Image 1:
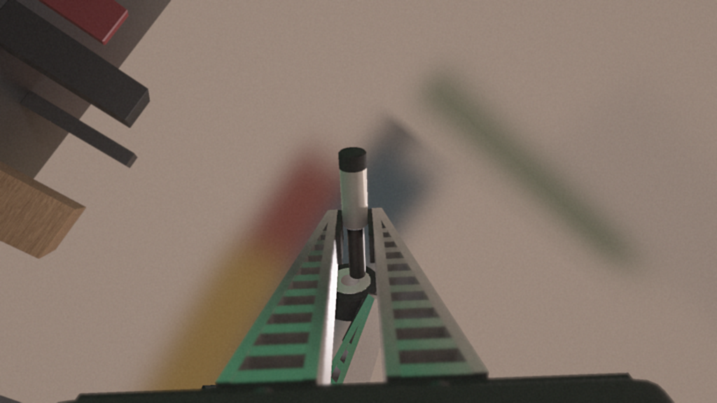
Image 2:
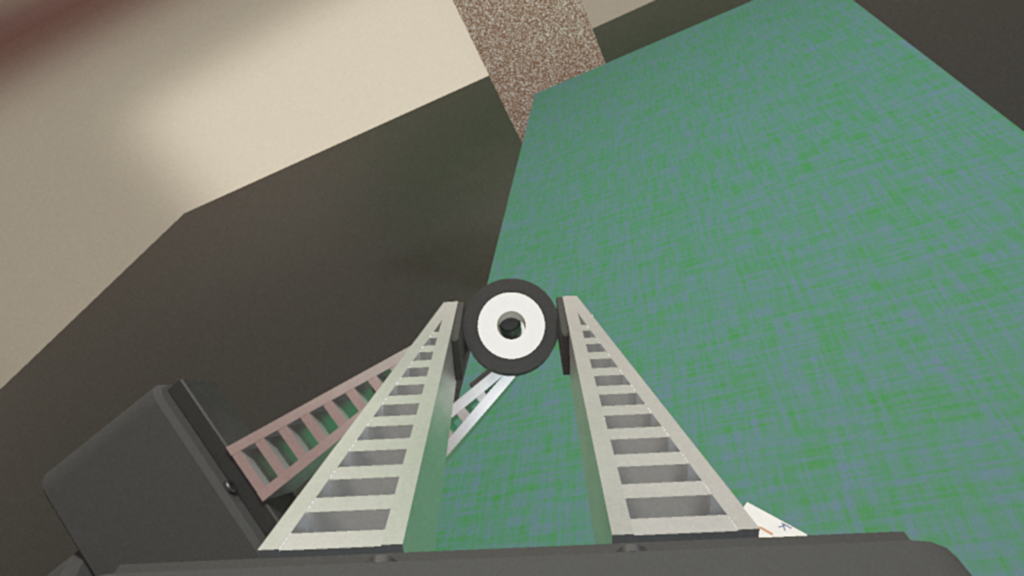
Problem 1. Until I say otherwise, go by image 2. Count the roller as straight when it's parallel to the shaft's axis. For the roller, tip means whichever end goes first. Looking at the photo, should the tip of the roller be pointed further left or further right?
It should be pointed further right.
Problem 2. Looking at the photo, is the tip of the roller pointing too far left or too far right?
It's pointing too far left.
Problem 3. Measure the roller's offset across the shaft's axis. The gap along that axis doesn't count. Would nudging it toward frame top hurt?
No
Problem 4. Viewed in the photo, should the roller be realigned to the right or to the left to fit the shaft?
Left
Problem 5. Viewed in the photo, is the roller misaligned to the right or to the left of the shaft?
Right
